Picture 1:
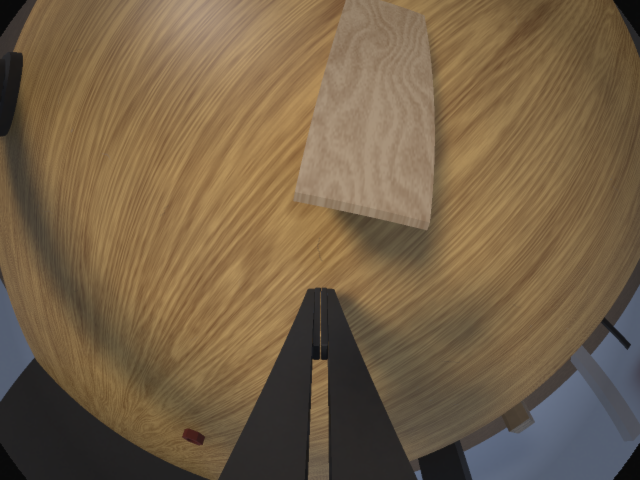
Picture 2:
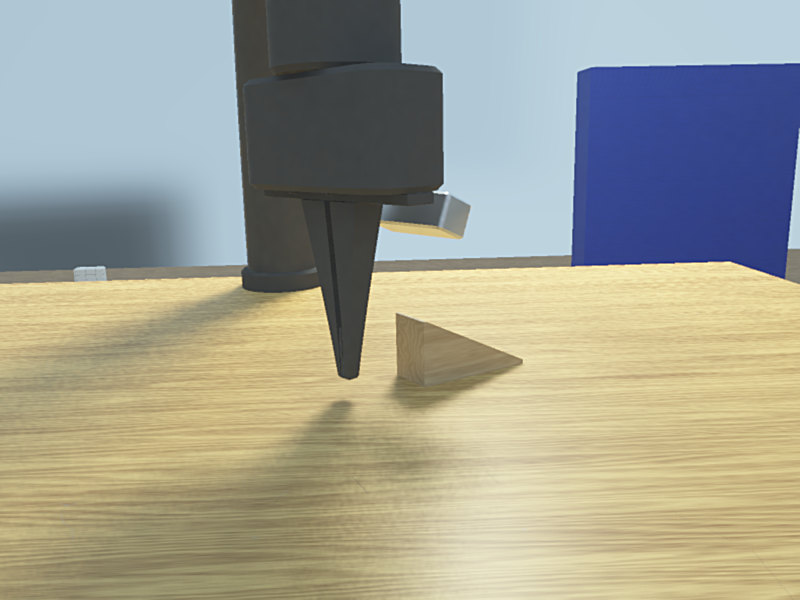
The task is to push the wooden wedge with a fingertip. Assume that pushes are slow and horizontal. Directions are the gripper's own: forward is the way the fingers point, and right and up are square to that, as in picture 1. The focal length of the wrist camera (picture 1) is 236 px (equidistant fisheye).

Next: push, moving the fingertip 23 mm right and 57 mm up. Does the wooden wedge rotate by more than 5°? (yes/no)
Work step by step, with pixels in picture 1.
The push goes from (320, 294) to (390, 153).
In picture 1, it goes mostly up.
The center of mass is at (370, 107).
The push's line passes right of the center of mass.
Pushing up, right of the center of mass, turns it counterclockwise.
Answer: yes
